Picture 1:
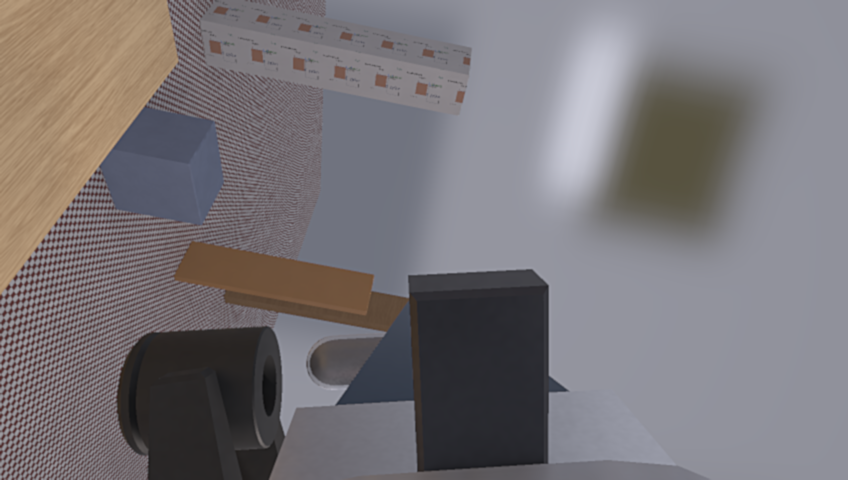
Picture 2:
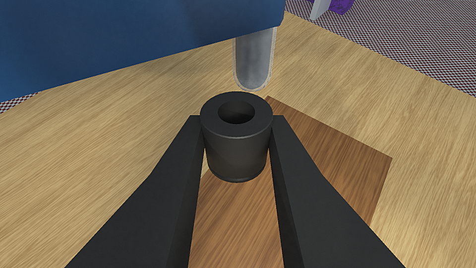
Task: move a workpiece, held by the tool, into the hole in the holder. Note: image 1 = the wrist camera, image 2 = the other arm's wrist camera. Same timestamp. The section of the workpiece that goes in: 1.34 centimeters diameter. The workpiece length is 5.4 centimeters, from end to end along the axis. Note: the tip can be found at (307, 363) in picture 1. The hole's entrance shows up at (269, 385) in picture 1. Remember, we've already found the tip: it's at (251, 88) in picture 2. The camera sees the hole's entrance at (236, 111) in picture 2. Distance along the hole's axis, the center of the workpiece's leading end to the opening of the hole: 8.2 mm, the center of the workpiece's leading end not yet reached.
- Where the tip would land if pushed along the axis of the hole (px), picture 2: (250, 106)
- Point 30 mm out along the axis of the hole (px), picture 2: (235, 30)
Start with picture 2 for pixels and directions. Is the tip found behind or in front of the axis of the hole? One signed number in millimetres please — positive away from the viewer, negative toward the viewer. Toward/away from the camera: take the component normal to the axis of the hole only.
4
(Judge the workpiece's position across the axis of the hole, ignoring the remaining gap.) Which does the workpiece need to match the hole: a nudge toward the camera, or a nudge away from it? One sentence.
It needs a nudge toward the camera.
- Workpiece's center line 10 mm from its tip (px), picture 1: (346, 361)
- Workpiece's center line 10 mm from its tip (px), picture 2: (252, 63)
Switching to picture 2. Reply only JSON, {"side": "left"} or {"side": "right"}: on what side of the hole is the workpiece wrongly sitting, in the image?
{"side": "right"}
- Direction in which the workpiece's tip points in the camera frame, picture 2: [0.00, 0.70, 0.71]
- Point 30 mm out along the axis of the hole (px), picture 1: (394, 378)
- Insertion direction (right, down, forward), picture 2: [0.00, 0.70, 0.71]
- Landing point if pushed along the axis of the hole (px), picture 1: (274, 365)
